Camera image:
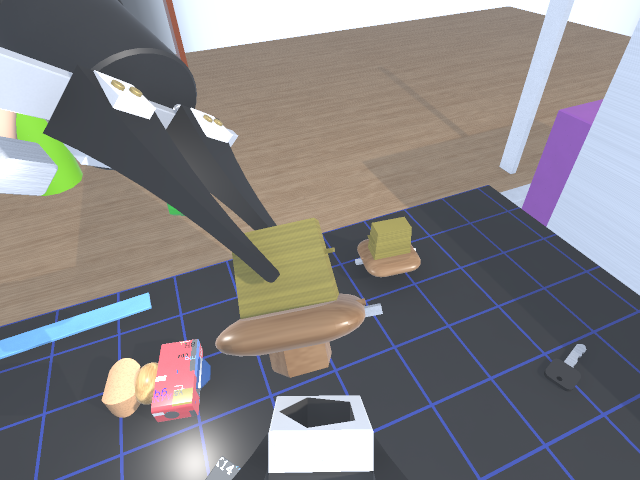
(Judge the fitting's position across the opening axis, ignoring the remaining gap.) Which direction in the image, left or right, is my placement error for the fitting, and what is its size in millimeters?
Left, 5.5 mm
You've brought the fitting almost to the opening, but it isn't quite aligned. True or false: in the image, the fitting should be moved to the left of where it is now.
False
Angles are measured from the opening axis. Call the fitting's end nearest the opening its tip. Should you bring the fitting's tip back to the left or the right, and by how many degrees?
The left, 11.9°
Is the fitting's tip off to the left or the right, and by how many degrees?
The right, 11.9°
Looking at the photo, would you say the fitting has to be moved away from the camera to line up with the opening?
No
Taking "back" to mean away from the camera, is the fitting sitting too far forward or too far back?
too far back
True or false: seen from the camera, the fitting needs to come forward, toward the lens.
True
